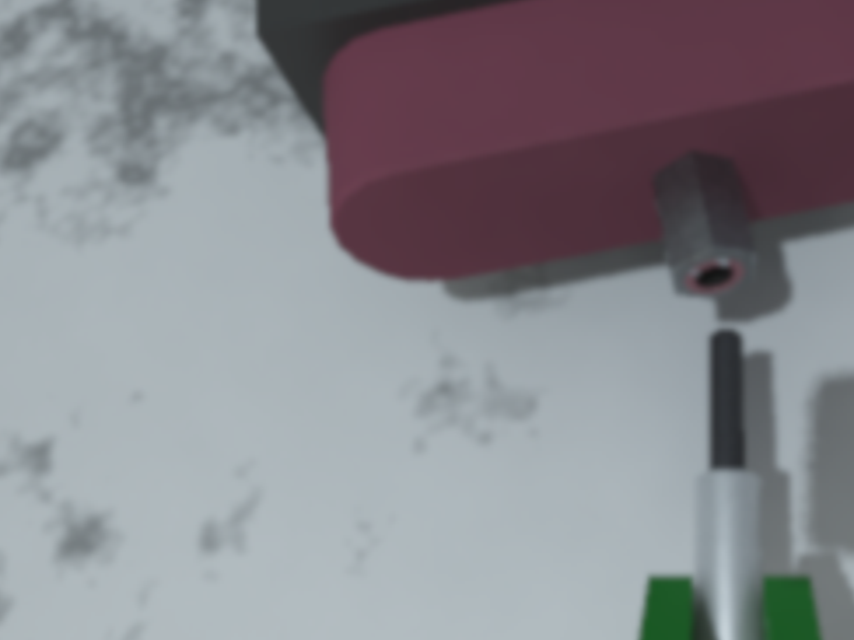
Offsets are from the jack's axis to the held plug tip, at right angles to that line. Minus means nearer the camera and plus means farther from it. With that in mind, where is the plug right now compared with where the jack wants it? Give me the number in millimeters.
+4.3 mm
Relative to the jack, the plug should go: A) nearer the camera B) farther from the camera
A
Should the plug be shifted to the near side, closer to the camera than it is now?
Yes
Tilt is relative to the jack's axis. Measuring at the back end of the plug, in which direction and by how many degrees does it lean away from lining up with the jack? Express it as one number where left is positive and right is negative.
+10°
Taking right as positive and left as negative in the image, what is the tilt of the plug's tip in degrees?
10°
